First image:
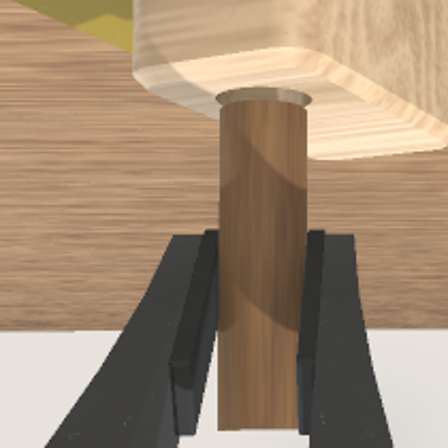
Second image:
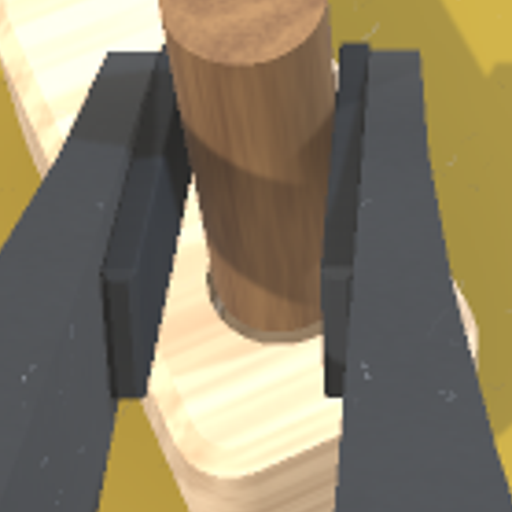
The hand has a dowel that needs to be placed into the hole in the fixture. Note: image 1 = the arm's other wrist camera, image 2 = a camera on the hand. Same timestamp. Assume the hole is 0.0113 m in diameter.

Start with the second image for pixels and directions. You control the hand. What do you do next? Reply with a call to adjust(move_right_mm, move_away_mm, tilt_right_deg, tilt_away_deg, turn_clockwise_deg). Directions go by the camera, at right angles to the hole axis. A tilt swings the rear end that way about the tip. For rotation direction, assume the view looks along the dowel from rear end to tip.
adjust(0.0, 0.2, 0, 0, 0)
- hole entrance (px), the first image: [264, 99]
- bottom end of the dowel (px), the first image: [263, 110]
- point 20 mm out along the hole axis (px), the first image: [263, 270]
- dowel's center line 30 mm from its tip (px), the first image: [262, 370]
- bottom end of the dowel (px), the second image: [281, 270]
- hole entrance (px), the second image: [282, 276]
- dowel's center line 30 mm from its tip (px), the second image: [251, 53]
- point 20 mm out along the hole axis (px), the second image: [264, 141]
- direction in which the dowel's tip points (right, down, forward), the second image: [-0.01, 0.52, 0.85]
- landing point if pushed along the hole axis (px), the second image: [282, 278]
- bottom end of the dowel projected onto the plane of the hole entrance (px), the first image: [263, 99]
